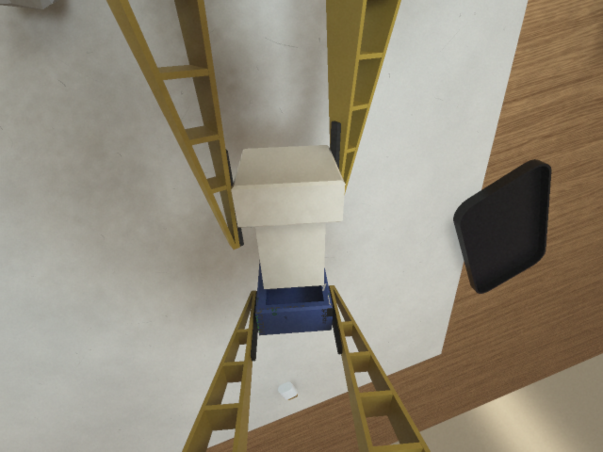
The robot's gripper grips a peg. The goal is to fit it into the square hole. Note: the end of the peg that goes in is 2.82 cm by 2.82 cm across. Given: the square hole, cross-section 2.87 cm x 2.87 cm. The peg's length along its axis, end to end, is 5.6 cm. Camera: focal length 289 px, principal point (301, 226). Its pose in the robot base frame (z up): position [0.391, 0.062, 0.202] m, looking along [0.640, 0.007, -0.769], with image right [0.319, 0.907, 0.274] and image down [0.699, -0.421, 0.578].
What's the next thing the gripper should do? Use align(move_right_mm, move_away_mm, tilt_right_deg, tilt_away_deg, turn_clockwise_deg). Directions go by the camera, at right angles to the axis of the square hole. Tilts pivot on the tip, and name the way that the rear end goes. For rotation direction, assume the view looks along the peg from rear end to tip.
align(0.0, -0.1, 0, 0, 0)
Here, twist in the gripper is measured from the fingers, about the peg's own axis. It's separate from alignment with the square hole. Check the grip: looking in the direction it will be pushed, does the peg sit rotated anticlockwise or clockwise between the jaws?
It sits rotated clockwise between the jaws.
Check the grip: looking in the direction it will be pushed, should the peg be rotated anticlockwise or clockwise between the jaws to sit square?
It should be rotated anticlockwise between the jaws.
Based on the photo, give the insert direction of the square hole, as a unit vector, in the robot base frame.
[0.95, -0.32, 0.05]
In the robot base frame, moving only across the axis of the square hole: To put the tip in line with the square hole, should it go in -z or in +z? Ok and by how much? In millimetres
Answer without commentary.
+z, 0.1 mm
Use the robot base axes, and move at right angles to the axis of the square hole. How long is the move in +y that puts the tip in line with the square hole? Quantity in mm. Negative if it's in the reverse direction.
0.0
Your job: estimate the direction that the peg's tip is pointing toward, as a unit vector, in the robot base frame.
[0.95, -0.32, 0.05]
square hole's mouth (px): (293, 282)
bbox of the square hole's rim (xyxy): [265, 262, 324, 305]
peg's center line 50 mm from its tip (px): (287, 176)
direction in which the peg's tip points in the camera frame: [0.02, 0.82, 0.56]
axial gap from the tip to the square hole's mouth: 10.7 mm
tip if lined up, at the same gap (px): (292, 267)
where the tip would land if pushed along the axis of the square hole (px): (293, 281)
